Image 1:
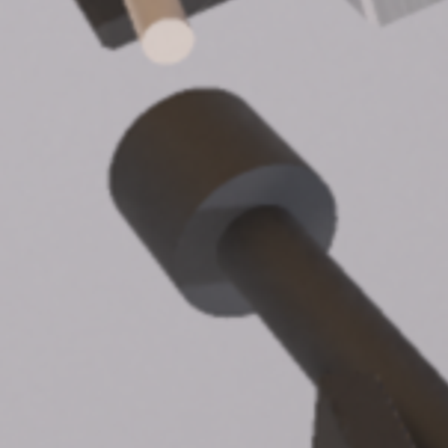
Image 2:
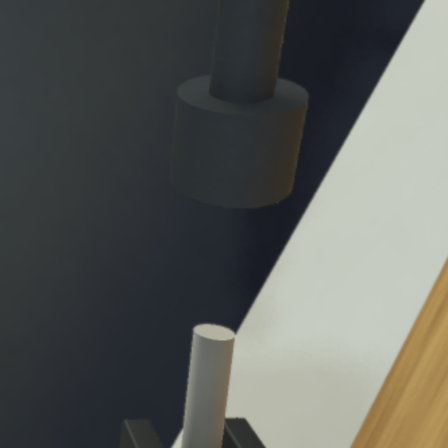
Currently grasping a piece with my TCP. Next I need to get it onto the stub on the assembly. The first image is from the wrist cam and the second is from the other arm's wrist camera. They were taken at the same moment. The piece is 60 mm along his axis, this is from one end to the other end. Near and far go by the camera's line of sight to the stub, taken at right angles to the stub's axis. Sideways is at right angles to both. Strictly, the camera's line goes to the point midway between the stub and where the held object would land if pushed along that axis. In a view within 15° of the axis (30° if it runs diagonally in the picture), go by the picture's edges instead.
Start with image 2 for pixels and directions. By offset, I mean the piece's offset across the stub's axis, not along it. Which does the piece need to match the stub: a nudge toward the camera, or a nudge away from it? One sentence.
It needs a nudge toward the camera.
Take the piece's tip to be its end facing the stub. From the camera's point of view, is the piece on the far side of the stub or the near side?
The far side
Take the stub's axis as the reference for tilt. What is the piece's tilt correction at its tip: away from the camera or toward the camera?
The tip needs 16° toward the camera.
